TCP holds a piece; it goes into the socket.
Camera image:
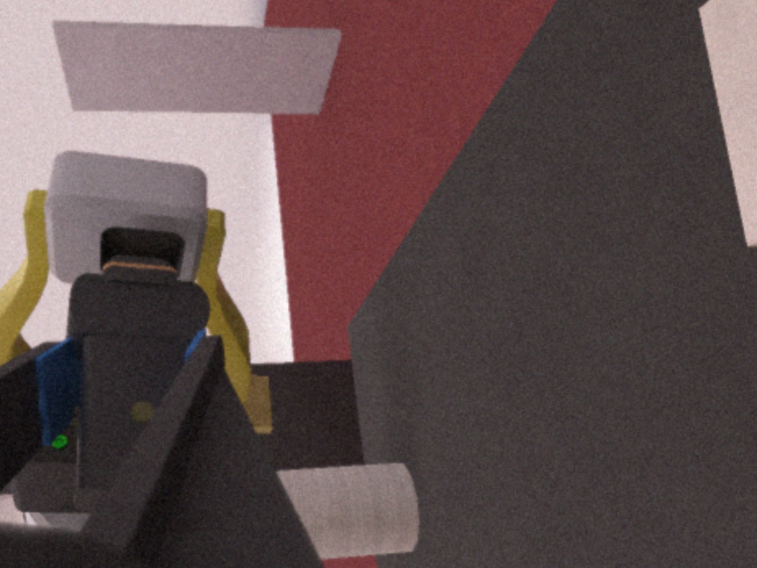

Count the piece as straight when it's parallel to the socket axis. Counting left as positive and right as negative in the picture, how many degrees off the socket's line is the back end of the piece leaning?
-3.8°

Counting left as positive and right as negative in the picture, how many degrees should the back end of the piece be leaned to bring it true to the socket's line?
3.8°

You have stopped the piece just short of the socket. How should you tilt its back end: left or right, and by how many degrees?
Left, 3.8°

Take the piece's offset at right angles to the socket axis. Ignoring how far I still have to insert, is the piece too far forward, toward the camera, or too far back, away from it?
It's too far back.

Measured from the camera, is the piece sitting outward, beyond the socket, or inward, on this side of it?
Outward

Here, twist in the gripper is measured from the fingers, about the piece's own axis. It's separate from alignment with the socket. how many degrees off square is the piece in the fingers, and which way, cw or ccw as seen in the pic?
19.1° cw

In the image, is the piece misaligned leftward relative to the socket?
Yes

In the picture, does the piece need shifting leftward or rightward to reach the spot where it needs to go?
It needs shifting rightward.

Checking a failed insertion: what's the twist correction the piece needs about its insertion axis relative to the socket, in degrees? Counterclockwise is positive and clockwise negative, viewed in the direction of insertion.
4.3°
